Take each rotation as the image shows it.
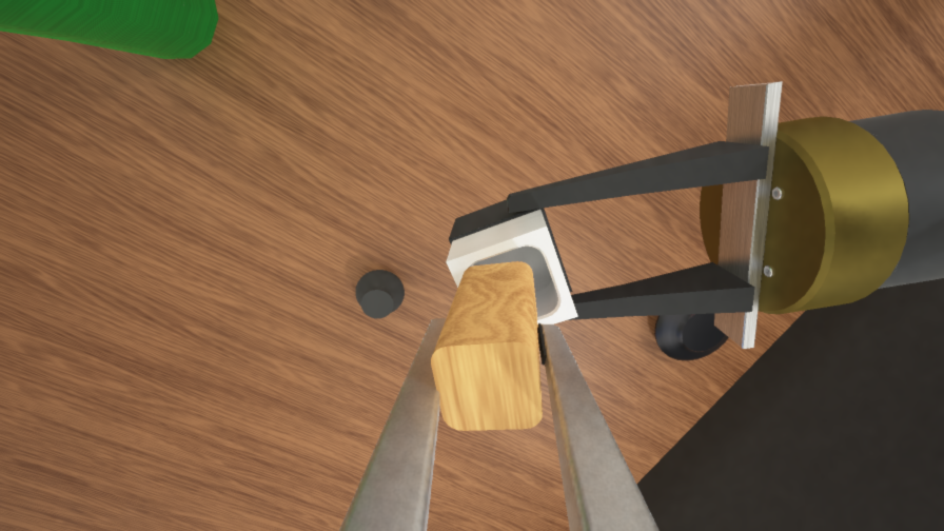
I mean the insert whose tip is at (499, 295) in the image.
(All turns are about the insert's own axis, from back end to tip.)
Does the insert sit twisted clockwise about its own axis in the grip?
no
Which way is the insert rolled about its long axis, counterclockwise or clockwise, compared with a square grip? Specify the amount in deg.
12° counterclockwise
